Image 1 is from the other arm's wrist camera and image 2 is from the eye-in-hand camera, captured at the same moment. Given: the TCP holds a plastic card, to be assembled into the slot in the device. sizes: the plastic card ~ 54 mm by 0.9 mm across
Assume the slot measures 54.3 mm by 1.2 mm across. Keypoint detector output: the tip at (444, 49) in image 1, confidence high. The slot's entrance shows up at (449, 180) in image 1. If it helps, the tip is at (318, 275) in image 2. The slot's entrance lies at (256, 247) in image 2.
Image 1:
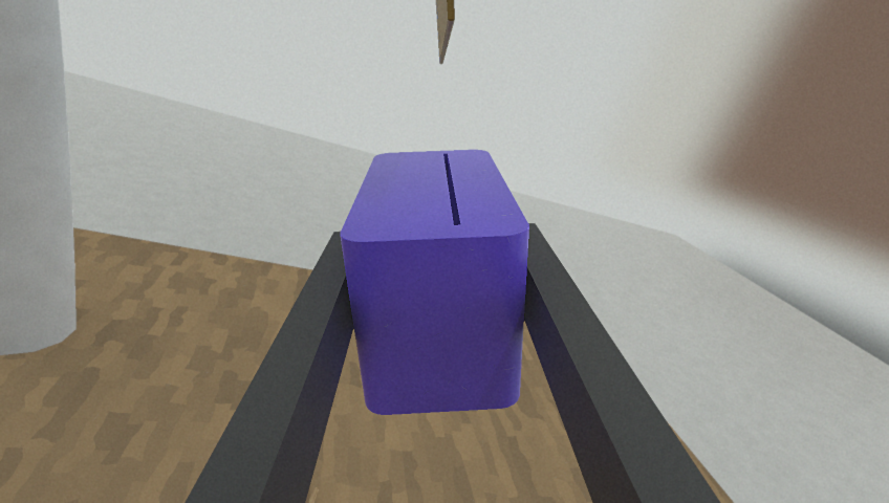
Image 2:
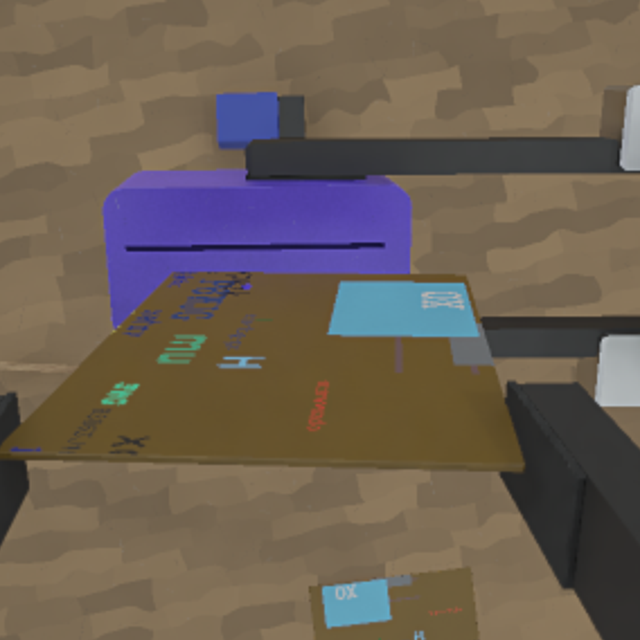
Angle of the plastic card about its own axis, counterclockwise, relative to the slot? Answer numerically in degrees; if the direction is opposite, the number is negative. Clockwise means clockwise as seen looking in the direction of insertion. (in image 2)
0
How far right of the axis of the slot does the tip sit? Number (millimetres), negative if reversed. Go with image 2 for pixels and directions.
+11
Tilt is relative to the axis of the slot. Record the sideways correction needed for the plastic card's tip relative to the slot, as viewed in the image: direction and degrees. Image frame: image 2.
Left, 8°
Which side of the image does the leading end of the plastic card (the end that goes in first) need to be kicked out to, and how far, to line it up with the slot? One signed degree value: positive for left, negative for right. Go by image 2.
8°
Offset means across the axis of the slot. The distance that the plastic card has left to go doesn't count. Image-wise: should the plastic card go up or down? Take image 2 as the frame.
Up
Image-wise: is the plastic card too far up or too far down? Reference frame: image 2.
Too far down
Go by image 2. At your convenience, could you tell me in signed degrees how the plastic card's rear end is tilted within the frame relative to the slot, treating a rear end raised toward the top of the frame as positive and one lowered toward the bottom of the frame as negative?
-2°
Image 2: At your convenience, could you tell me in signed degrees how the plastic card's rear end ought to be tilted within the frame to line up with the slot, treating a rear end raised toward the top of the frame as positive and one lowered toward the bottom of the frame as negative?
+2°
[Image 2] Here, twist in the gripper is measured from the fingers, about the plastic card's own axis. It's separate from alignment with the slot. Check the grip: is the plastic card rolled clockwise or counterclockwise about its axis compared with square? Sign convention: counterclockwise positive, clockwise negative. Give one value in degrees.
0
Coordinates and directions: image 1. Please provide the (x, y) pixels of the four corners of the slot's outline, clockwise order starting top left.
(443, 154), (447, 154), (460, 222), (453, 222)
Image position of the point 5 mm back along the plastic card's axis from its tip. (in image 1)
(443, 18)
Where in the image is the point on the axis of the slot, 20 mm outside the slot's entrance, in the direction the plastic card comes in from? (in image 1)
(447, 87)
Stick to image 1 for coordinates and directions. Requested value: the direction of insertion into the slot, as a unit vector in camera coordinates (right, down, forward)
[0.03, 0.90, 0.44]
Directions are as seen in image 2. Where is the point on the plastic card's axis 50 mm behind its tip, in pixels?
(290, 356)
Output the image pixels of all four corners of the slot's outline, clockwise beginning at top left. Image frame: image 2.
(130, 246), (380, 242), (380, 248), (131, 252)
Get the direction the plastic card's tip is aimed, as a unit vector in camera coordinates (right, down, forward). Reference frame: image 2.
[0.07, -0.39, 0.92]
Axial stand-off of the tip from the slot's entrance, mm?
27 mm
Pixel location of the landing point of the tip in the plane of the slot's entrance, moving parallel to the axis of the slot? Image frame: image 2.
(310, 249)
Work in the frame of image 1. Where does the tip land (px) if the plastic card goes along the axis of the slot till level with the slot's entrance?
(449, 196)
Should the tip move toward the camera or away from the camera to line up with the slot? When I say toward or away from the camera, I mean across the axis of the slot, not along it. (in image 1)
Away
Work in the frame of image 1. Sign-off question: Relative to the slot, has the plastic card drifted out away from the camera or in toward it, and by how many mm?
In toward the camera, 11 mm
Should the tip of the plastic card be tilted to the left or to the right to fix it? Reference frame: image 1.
The tip should be tilted to the left.
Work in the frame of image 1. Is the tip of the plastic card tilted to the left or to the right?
The tip is tilted to the right.
